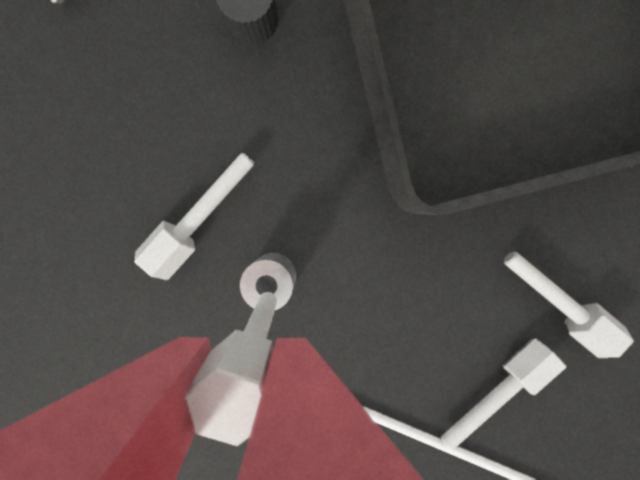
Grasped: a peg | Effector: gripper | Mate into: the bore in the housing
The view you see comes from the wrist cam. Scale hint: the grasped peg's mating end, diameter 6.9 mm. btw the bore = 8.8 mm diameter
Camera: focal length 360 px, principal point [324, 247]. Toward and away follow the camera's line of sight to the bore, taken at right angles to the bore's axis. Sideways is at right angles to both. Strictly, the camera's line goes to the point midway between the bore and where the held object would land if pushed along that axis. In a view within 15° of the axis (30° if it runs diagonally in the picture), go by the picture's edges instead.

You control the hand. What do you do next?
Swing the peg's rear end 3 degrees to the left and 5 degrees toward the viewer, pivoting on its tip. Shift the peg 3.4 mm to the left and 2.1 mm toward the viewer. Then slide it straight in.
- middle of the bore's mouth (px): [266, 286]
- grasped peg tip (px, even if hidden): [268, 300]
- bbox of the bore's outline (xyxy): [255, 275, 277, 296]
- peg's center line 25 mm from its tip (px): [257, 328]
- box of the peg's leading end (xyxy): [261, 293, 275, 307]
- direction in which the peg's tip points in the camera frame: [-0.02, -0.21, 0.98]

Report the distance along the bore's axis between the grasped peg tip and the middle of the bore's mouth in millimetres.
Hard to tell when looking along the axis: roughly 3 to 19 mm. A look from the side would help.
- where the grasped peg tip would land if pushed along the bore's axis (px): [271, 294]
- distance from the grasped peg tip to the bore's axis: 4.0 mm
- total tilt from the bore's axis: 6 degrees
